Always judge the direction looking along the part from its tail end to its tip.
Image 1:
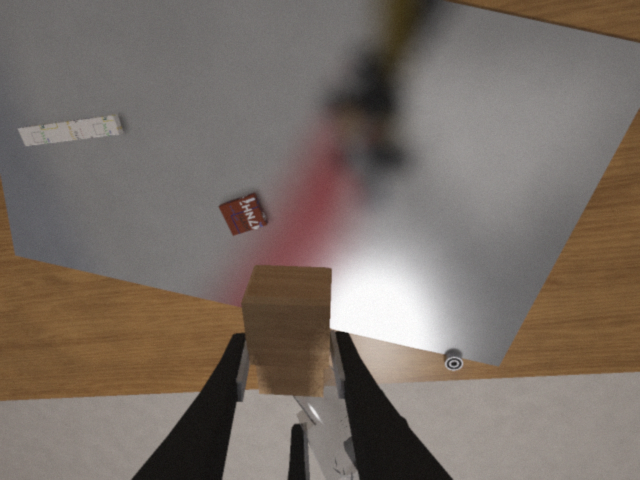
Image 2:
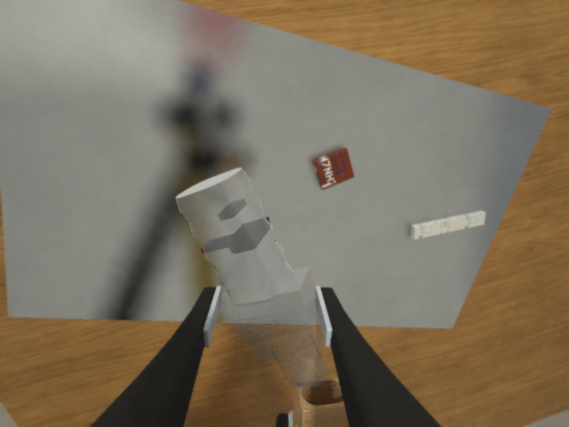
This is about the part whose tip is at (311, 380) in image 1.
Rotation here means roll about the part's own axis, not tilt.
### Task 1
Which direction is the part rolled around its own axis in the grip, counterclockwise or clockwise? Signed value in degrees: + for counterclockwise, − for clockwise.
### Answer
-22
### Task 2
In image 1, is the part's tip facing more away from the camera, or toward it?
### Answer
toward
